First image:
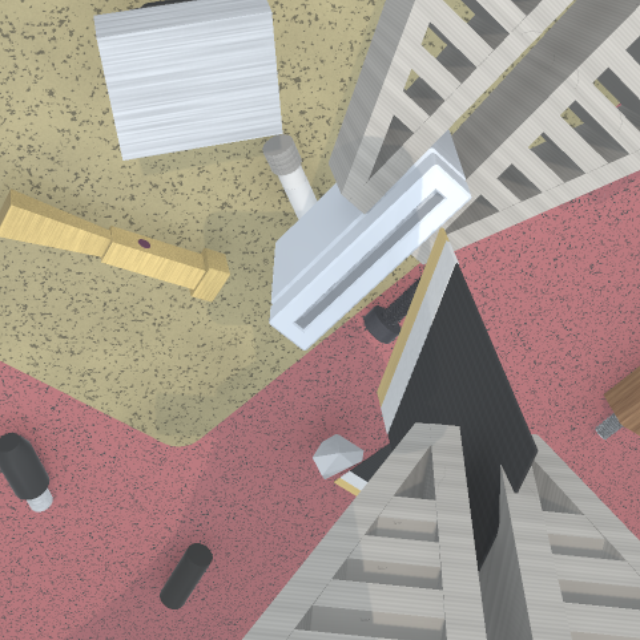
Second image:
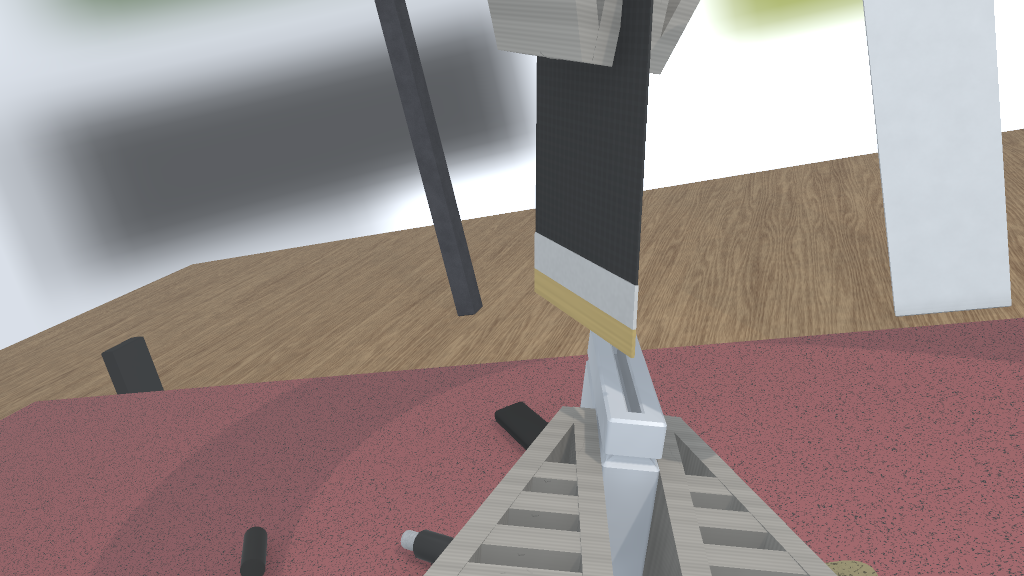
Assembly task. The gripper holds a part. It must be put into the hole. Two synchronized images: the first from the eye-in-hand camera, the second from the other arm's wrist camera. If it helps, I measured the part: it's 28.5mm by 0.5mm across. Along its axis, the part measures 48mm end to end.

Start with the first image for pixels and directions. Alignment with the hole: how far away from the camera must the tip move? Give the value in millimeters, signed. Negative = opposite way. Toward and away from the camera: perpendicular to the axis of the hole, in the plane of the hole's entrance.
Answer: -5.5
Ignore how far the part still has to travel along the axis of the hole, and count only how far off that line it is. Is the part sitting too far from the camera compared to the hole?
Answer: Yes
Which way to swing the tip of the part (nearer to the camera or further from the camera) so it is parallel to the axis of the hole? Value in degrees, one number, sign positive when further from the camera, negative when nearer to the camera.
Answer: 3
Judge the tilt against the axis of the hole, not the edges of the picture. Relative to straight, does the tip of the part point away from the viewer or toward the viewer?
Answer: toward
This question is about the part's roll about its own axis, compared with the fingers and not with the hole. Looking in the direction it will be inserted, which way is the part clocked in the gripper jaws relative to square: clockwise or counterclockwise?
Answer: Clockwise
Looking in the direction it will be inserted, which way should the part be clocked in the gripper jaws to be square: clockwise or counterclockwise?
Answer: Counterclockwise
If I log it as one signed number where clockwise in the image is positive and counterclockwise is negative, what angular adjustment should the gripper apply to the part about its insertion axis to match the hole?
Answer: 27°
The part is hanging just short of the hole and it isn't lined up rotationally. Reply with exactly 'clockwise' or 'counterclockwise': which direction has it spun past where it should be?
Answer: counterclockwise
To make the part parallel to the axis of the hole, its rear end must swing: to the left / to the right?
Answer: Left
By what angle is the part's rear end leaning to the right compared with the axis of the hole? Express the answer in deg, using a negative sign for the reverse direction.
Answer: 5
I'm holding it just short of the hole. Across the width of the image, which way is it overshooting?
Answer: To the right.
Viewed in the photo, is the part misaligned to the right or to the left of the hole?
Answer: Right
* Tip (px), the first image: (409, 313)
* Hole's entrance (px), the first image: (367, 263)
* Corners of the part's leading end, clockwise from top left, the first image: (438, 231), (442, 232), (381, 388), (378, 388)
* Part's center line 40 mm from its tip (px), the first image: (469, 504)
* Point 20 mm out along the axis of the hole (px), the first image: (374, 333)
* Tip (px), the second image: (579, 321)
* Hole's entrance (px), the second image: (623, 366)
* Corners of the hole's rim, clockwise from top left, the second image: (608, 331), (619, 332), (642, 412), (628, 410)
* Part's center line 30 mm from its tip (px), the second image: (585, 111)
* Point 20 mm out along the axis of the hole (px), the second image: (642, 236)
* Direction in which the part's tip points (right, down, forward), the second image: [0.00, 0.94, 0.33]
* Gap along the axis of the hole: 6.7 mm
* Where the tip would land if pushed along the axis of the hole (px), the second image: (574, 363)
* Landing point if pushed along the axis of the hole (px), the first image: (405, 291)
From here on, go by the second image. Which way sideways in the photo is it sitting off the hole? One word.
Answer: left
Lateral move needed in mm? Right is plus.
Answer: 7.3 mm
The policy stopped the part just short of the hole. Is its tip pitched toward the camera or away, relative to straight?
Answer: Its tip is pitched away from the camera.
